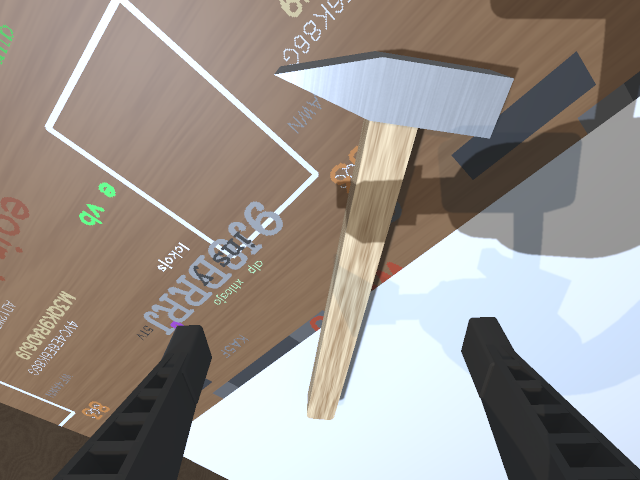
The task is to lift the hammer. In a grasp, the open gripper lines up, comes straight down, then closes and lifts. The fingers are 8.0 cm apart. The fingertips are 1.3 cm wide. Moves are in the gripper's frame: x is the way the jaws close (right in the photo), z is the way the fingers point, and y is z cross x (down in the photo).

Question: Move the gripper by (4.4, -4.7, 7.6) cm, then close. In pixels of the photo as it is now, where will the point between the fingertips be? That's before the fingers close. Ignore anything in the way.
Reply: (433, 116)

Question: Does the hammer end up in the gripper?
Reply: No.
